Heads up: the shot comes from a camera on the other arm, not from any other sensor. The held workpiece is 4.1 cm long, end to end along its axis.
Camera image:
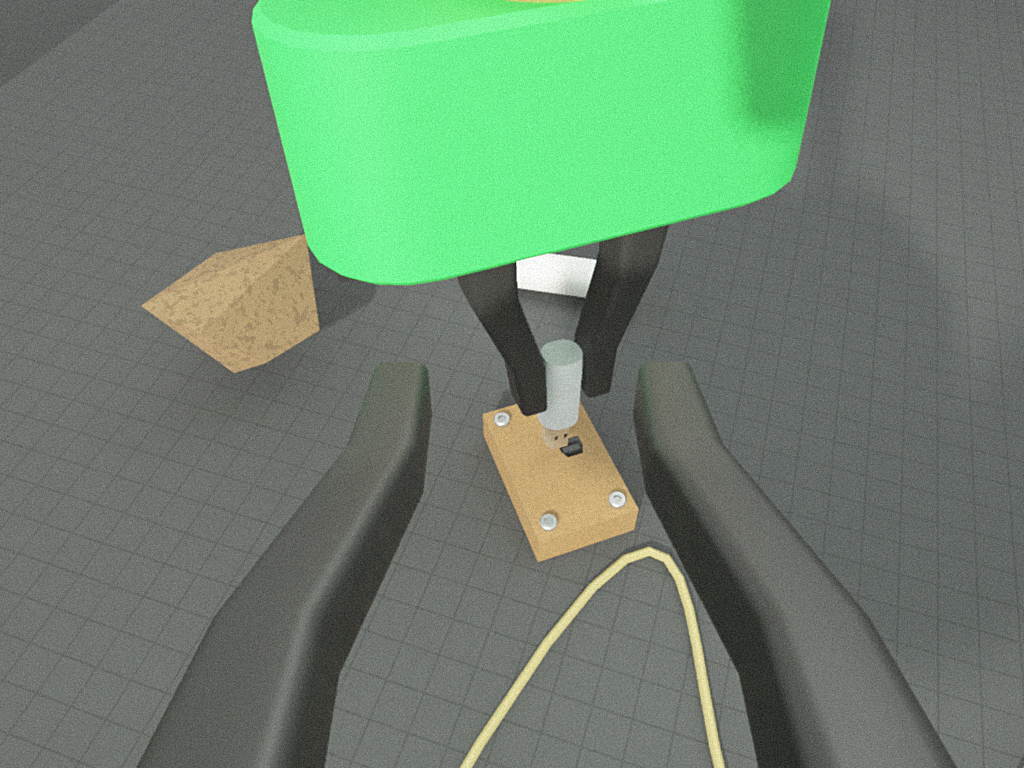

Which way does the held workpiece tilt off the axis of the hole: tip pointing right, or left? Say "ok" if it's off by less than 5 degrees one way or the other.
ok
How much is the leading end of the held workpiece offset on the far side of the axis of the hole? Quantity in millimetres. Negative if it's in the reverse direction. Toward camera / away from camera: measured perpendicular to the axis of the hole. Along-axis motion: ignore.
-2.8
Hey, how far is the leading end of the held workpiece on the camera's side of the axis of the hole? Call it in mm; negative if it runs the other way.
2.8
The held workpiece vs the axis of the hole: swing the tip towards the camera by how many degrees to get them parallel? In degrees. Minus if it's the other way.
-7
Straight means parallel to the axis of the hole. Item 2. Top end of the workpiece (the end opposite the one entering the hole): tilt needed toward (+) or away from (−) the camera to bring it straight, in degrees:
7°
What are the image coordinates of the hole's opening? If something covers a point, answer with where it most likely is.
[571, 446]
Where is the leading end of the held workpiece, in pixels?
[555, 440]
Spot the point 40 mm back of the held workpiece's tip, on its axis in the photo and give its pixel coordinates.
[561, 355]
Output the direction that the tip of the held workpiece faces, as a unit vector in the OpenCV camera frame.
[-0.01, 0.72, 0.69]
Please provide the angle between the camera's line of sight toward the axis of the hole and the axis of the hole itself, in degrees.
36 degrees
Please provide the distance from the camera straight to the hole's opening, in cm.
29.5 cm
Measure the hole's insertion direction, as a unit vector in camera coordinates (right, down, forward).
[0.00, 0.64, 0.77]
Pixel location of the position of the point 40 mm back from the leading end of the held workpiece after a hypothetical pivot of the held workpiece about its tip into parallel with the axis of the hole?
[561, 365]
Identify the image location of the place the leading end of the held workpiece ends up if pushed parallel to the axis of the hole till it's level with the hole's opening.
[555, 451]
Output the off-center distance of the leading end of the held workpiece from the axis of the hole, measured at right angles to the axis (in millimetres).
6.3 mm
